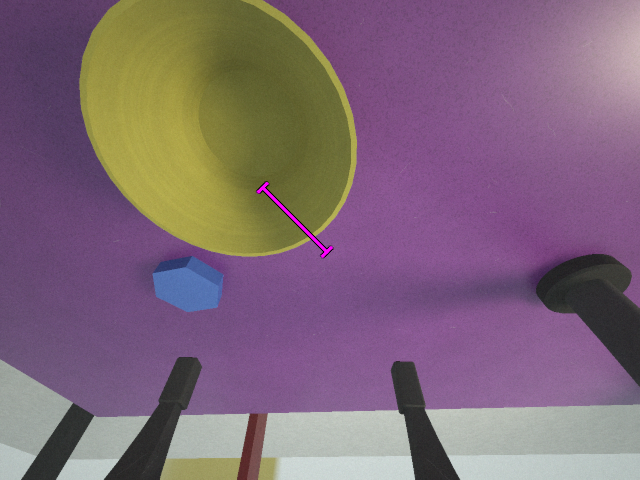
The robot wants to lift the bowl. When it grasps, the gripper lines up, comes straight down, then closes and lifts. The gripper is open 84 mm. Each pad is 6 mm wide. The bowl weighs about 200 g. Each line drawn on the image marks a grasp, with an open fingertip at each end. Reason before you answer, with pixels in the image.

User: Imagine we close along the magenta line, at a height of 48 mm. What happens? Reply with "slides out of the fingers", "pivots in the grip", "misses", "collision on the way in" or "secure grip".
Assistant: Open fingertips: (262, 187) and (326, 251)
Way in: clear.
The fingers overlap it by 24 mm from their tips.
Width at the pads: 14 mm
Once gripped, the pads press on it about 15° from head-on.
Weight: about 200 g
Center of mass: (242, 139), 76 mm horizontally from the middle of where it's gripped
That's more twist than the pads can resist.
Answer: pivots in the grip
